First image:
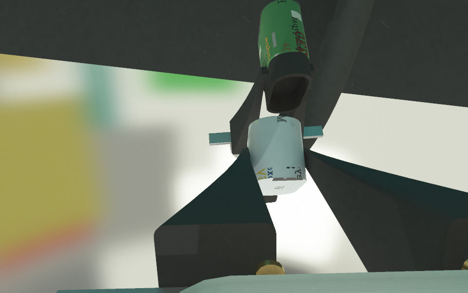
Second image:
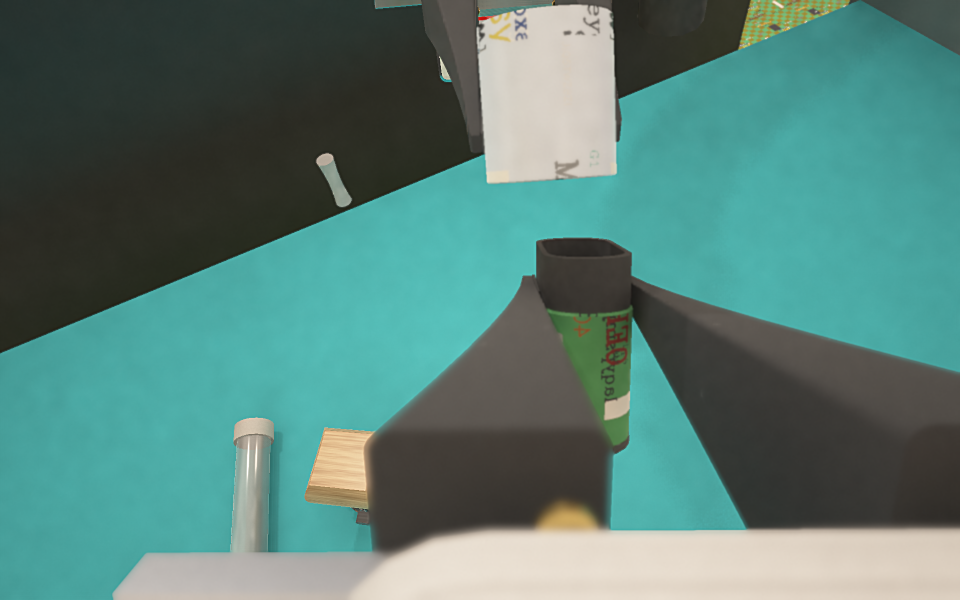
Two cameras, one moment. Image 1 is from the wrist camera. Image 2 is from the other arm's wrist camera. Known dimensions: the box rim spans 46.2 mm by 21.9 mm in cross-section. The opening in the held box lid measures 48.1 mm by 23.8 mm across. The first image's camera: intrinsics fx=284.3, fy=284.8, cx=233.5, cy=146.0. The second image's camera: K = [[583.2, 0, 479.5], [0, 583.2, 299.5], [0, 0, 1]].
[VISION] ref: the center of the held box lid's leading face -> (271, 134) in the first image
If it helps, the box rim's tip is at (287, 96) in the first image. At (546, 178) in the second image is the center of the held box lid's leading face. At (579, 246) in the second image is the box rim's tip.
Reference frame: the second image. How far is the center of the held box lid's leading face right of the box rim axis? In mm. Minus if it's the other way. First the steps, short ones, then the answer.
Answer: Leading end at (546, 178), box rim at (579, 246)
Gap along the axis ≈ 18.4 mm
Pushed straight on, it lands at (546, 253)
Its miss has a component of 33.3 px left
Scale that way ≈ 3.87 px/mm
Offset = 33.3 / 3.87 = 8.6 mm
Answer: -8.6
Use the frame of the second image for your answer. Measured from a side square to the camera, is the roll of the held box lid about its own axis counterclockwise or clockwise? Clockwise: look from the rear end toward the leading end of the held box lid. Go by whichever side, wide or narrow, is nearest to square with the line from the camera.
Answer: Counterclockwise
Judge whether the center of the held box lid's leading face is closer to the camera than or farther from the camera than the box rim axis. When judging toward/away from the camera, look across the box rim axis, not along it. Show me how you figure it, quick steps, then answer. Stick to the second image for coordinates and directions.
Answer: The second image: leading end at (546, 178), box rim at (579, 246)
The first image: leading end at (271, 134), box rim at (287, 96)
Let g be the gap along the axis, d the offset away from the second image's camera, and s the offset to the right in the second image
s ≈ -8.6 mm
In the second image it looks 16.6 mm out along the axis: 0.99 g + 0.12 d = 16.6
In the first image it looks 20.7 mm out along the axis: 0.89 g - 0.44 d + 0.16 s = 20.7
Solving: g = 18.4 mm, d = -13.1 mm
Answer: Closer
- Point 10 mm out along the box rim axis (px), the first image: (289, 111)
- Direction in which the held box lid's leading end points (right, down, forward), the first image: [-0.02, -0.95, 0.32]
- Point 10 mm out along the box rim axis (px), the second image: (580, 209)
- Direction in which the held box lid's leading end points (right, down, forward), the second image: [0.07, 0.98, 0.21]
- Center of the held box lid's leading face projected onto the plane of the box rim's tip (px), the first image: (268, 106)
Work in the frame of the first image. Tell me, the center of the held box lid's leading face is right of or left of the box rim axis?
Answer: Left
